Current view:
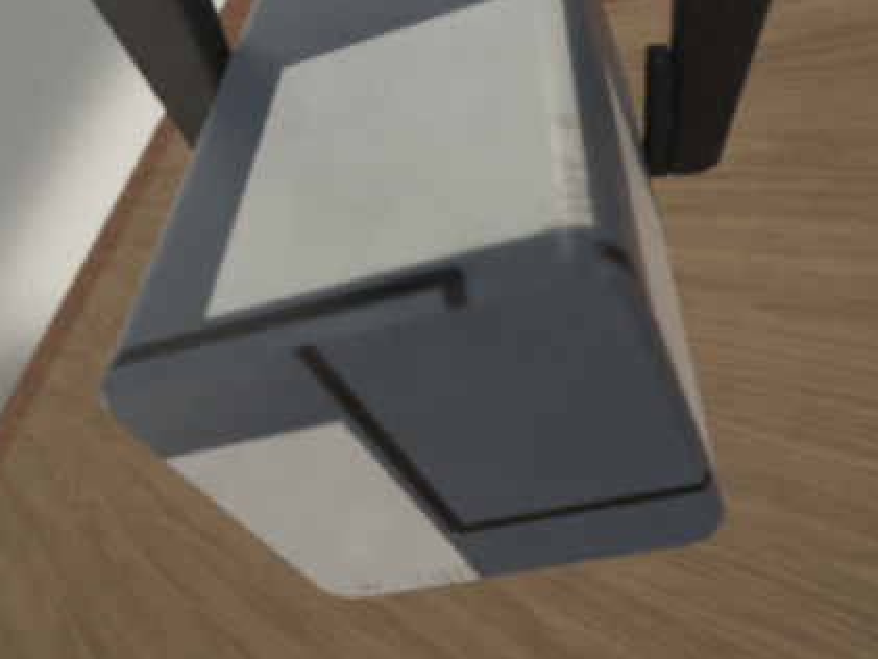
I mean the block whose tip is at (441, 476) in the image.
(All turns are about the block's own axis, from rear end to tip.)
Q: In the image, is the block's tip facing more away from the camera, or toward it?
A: toward

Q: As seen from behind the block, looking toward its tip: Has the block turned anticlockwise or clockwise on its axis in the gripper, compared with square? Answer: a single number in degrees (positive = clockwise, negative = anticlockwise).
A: 15

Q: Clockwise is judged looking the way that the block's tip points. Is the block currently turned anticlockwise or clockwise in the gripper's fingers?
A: clockwise

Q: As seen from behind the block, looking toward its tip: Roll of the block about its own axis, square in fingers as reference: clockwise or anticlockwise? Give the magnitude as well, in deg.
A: clockwise, 15°

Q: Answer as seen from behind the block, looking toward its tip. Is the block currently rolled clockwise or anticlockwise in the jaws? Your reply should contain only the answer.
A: clockwise
